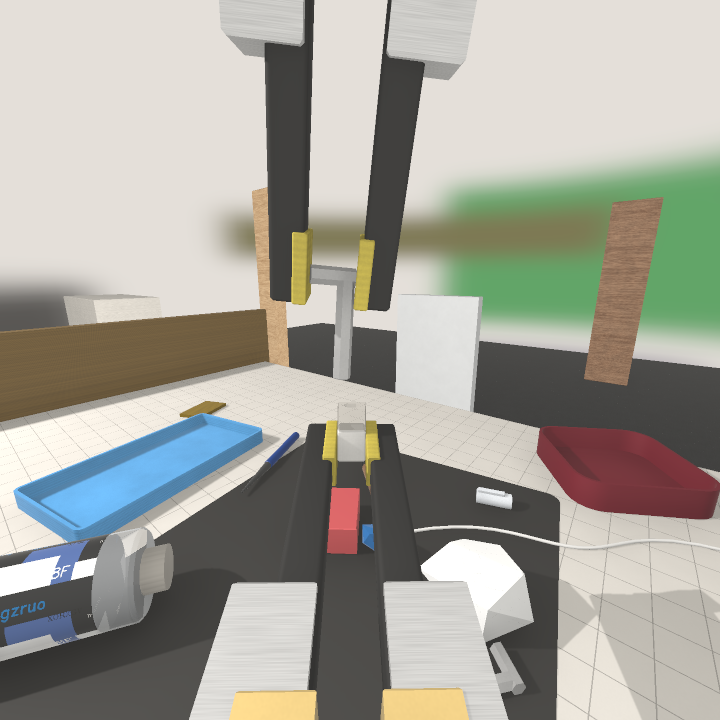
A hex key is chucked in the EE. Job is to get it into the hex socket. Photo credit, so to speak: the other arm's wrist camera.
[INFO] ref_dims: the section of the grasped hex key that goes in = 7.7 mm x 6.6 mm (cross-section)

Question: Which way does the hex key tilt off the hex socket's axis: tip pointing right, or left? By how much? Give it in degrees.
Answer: 2.5 degrees left

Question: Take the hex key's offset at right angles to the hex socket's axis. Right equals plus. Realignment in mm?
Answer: 4.7 mm

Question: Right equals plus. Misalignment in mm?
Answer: -4.7 mm

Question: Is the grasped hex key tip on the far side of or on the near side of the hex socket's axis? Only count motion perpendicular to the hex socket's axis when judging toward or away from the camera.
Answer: Near side

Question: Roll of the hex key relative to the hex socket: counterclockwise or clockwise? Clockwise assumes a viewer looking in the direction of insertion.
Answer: Counterclockwise

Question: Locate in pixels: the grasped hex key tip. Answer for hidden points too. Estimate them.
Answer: (341, 378)

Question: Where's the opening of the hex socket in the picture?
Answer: (351, 405)

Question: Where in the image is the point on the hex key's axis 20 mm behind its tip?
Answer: (343, 332)

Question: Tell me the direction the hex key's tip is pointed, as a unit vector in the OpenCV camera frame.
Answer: [-0.05, 0.99, 0.12]

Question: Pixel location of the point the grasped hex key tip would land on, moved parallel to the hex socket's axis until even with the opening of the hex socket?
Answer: (341, 412)

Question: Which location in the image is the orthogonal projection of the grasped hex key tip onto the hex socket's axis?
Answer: (351, 373)

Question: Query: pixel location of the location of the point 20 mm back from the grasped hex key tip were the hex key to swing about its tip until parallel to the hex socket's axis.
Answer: (341, 332)
